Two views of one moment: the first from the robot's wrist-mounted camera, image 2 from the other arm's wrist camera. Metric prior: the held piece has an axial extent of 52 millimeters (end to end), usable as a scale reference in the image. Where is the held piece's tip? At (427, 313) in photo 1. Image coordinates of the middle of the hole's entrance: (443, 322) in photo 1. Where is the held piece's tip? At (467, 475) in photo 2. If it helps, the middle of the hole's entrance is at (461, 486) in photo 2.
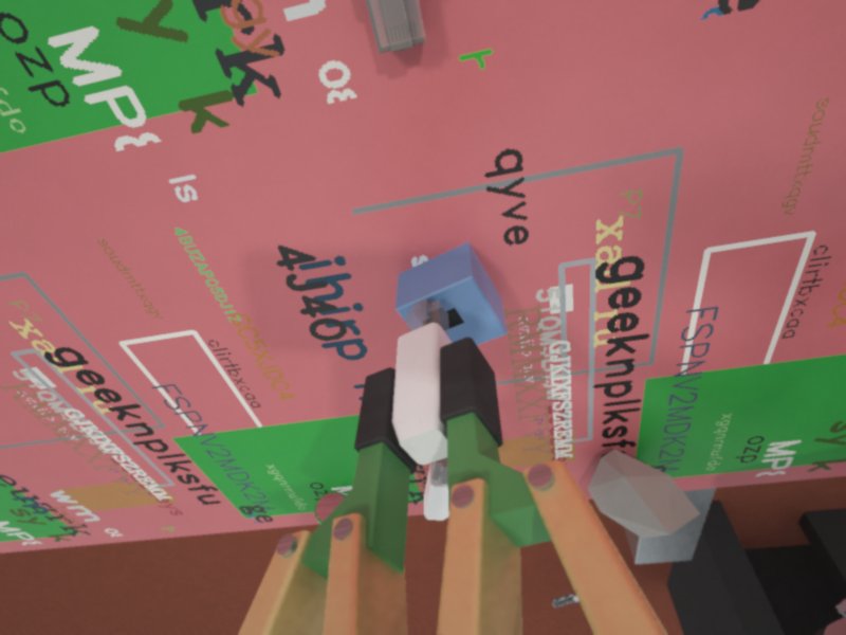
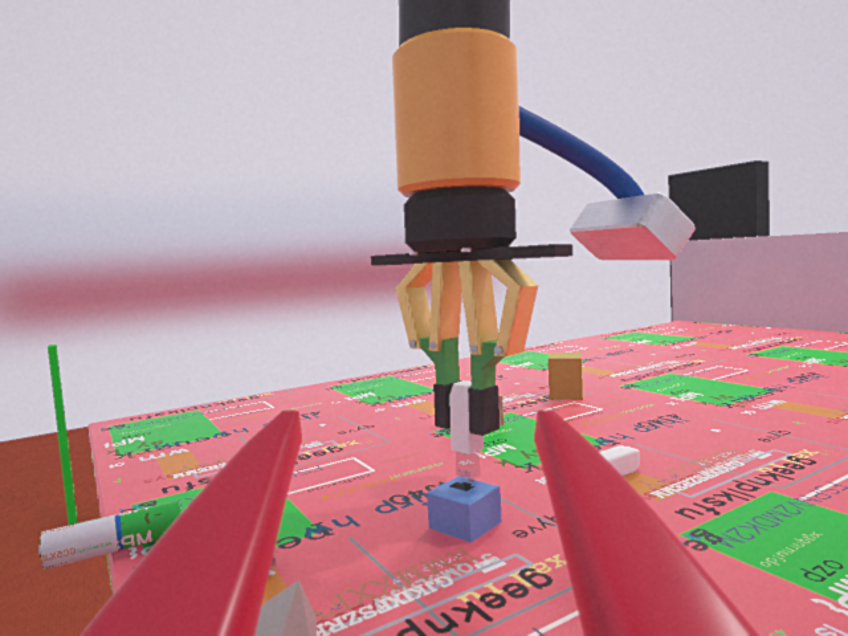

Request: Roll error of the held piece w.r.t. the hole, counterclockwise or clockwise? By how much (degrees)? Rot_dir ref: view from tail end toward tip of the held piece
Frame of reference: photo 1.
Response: 0°
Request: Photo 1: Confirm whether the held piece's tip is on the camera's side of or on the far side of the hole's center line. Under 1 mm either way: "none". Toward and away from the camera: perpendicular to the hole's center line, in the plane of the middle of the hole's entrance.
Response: camera's side
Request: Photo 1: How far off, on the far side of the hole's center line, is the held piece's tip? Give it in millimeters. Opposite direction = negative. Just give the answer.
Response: -6.4
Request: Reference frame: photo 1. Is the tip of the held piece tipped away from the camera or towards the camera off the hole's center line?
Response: away
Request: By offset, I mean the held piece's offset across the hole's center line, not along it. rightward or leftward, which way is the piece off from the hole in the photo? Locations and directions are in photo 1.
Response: leftward
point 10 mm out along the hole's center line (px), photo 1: (443, 342)
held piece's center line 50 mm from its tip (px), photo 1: (428, 442)
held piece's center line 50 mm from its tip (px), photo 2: (466, 386)
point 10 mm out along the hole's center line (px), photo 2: (460, 468)
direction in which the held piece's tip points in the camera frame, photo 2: [0.03, 1.00, 0.09]
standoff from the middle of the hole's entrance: 3.0 mm
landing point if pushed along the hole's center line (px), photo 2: (468, 481)
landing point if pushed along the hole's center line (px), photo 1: (427, 307)
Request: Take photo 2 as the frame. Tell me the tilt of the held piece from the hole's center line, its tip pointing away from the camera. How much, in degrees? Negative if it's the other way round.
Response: 0
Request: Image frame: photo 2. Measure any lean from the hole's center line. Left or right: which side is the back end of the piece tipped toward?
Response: Right
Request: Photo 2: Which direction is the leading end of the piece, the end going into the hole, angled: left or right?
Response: left
